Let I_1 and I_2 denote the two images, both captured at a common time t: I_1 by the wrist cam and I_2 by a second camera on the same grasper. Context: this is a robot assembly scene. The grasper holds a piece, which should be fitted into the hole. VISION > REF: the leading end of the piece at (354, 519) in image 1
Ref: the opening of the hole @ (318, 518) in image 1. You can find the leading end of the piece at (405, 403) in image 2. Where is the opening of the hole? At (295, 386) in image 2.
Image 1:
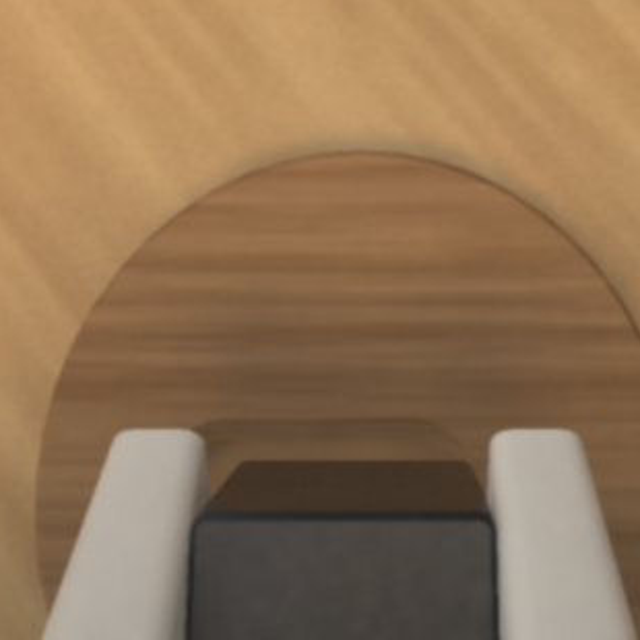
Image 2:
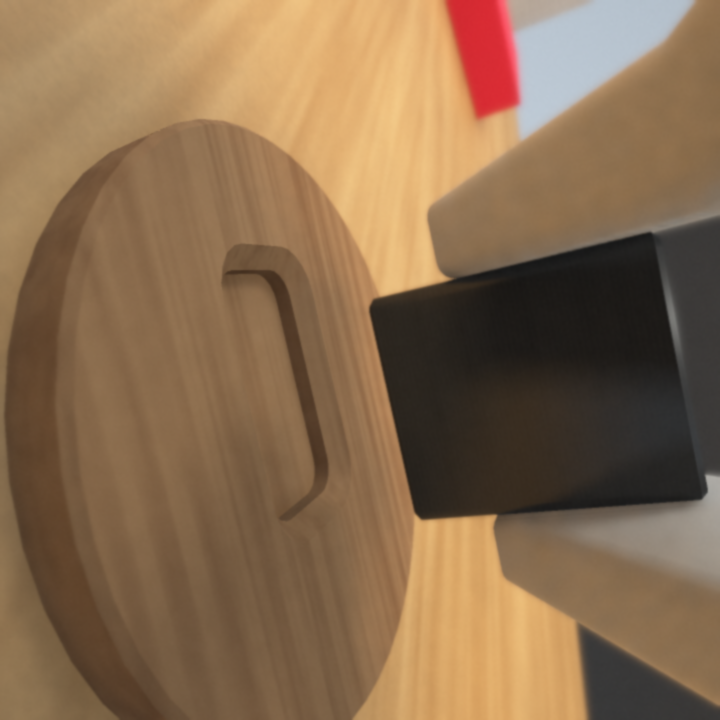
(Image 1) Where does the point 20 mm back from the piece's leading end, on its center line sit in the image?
(344, 579)

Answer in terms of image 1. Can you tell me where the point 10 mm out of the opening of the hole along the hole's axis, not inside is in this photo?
(310, 543)

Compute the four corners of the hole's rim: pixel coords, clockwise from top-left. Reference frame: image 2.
(229, 265), (298, 266), (347, 481), (292, 531)

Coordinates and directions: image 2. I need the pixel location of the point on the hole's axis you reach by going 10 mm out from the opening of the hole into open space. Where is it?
(390, 369)

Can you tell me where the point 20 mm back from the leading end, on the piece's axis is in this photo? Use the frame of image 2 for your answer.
(636, 365)

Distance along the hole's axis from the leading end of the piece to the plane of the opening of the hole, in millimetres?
10 mm

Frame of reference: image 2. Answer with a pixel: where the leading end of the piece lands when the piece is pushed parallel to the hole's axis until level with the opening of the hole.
(312, 417)

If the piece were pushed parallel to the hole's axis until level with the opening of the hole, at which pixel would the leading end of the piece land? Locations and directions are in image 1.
(357, 497)

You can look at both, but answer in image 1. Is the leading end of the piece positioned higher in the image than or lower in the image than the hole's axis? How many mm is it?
higher, 2 mm

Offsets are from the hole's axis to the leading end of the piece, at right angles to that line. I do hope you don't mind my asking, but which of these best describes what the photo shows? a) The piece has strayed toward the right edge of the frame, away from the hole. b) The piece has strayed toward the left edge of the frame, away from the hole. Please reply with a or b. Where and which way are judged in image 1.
a

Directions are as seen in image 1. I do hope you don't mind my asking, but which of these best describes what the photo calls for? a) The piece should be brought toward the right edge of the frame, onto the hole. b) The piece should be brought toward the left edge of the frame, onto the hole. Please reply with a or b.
b

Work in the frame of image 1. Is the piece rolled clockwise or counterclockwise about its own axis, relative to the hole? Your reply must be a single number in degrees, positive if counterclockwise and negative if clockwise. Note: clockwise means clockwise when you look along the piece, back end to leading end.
0

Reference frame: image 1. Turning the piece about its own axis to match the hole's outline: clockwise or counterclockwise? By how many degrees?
0°

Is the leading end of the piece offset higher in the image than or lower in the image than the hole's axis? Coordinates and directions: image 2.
lower

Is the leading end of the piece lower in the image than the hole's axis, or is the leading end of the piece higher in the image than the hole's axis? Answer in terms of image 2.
lower
